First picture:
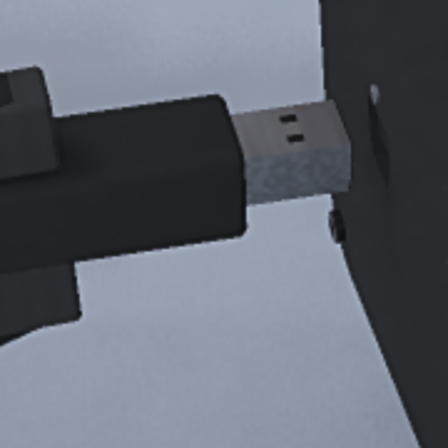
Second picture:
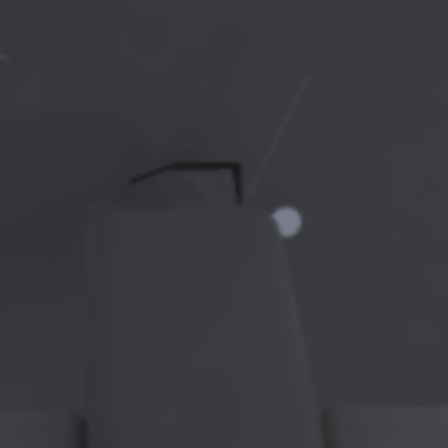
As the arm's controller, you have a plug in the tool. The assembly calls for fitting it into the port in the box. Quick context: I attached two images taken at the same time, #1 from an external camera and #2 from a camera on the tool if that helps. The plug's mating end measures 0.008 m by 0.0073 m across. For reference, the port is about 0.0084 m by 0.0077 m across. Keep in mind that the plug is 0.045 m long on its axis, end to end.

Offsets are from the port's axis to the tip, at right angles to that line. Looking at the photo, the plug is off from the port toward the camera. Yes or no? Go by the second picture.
Yes
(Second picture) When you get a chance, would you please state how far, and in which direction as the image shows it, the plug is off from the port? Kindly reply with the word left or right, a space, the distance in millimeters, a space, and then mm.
left 0.6 mm
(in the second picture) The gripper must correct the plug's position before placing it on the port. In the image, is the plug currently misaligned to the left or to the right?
To the left
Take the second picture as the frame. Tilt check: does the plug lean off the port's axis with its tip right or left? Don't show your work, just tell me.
Left
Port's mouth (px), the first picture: (379, 143)
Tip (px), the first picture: (344, 148)
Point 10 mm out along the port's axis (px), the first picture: (288, 161)
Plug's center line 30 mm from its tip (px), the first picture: (68, 189)
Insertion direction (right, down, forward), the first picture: [0.97, -0.20, 0.12]
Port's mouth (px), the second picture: (185, 221)
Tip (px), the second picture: (175, 226)
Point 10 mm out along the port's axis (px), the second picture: (185, 283)
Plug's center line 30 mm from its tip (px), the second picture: (197, 439)
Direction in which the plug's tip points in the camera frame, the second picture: [-0.08, -0.35, 0.93]
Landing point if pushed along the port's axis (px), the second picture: (176, 204)
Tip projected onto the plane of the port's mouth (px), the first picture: (376, 141)
